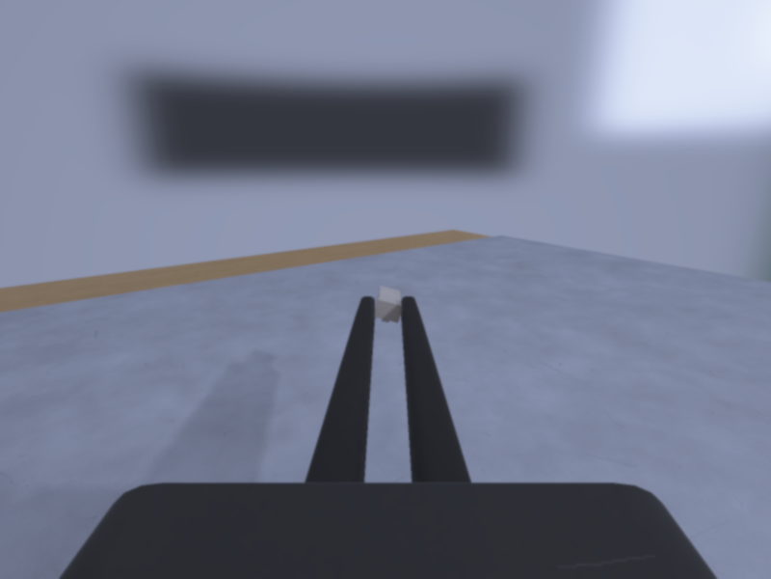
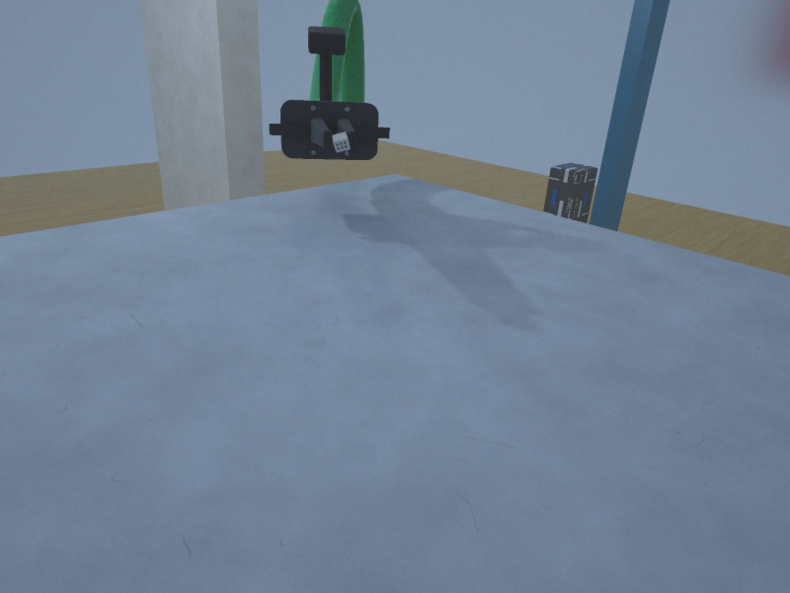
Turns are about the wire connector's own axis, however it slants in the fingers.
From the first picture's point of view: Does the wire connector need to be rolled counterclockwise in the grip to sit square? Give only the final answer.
yes
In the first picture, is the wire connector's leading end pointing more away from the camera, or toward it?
away
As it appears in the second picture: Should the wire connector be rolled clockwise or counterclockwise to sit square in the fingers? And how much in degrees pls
15° clockwise
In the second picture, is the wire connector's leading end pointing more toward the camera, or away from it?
toward
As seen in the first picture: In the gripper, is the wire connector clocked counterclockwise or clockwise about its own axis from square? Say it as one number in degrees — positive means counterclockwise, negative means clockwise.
-15
